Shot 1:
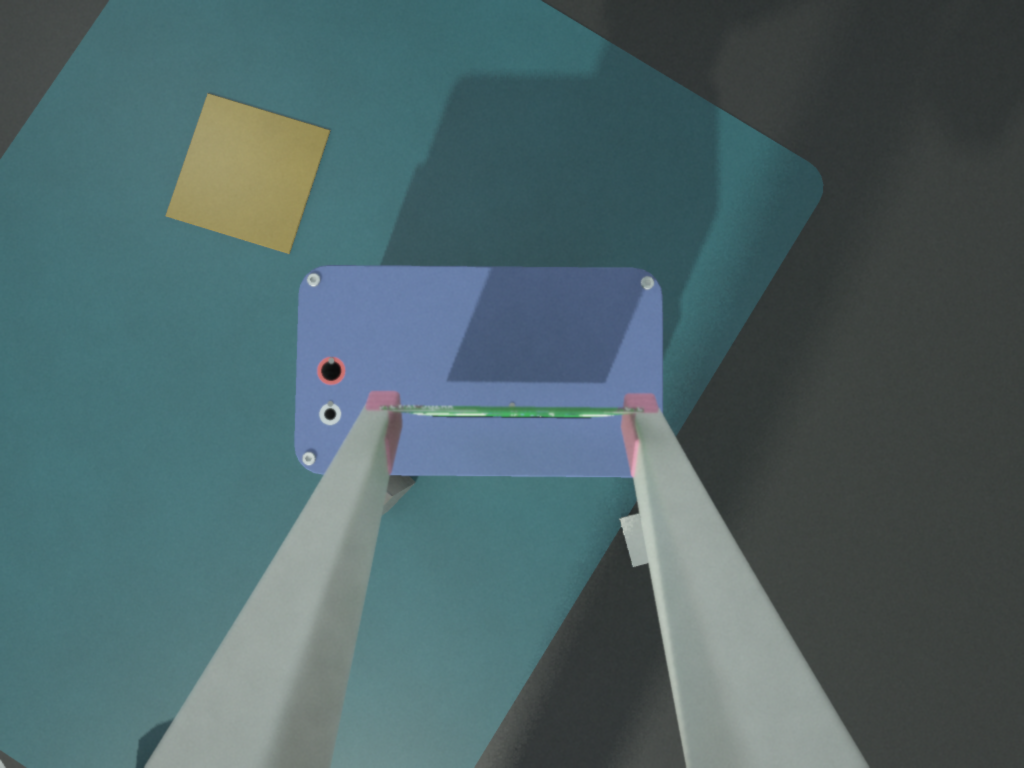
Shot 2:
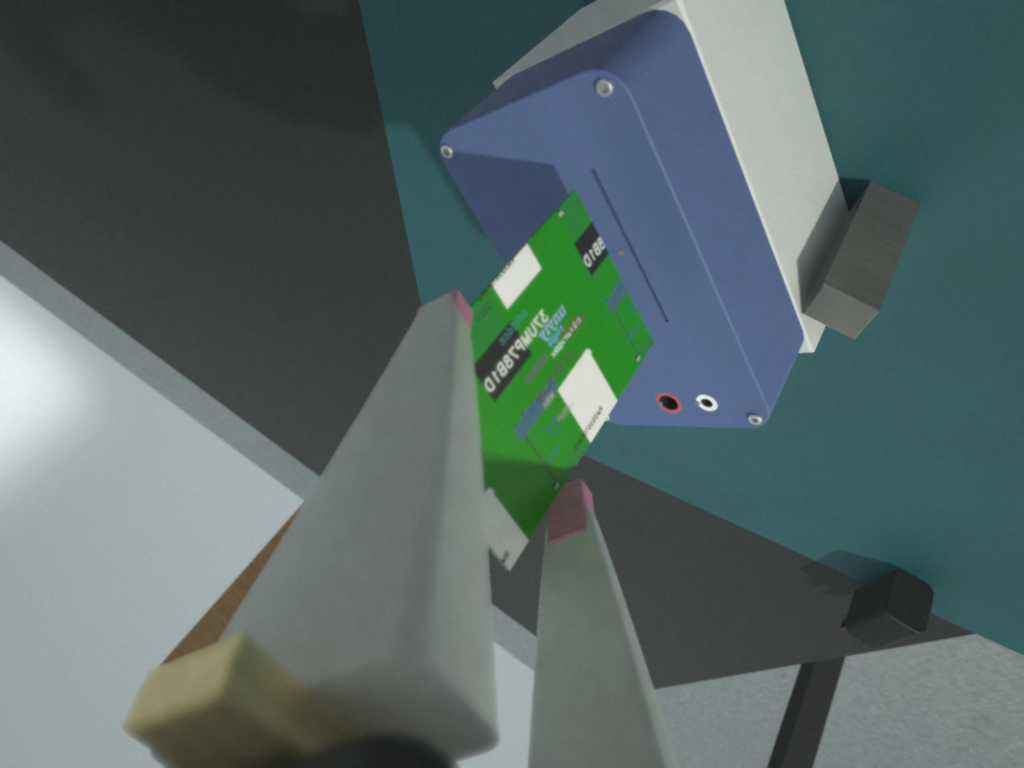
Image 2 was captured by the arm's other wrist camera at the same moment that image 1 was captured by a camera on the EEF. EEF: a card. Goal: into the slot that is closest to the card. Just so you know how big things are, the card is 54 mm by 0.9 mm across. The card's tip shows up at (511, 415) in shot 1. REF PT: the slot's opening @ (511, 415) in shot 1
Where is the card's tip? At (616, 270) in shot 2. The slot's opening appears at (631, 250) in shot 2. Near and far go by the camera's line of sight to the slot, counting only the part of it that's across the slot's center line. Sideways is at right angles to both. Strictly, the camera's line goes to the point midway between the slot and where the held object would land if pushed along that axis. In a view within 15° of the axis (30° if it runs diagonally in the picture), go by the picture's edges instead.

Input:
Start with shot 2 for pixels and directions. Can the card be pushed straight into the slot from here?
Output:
Yes. It's lined up and straight, so slide it straight in.
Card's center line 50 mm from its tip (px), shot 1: (512, 412)
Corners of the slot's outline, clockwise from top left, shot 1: (435, 413), (588, 414), (588, 418), (435, 417)
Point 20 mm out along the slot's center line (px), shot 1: (511, 414)
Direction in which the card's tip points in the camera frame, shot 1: [0.00, 0.06, 1.00]
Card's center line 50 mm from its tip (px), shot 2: (529, 387)
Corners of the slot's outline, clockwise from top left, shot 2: (591, 172), (595, 171), (667, 319), (663, 319)
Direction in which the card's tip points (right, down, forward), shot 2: [0.52, -0.67, 0.53]
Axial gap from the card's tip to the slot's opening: 10 mm
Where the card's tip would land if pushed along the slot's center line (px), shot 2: (631, 250)
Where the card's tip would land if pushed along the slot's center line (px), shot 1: (511, 415)
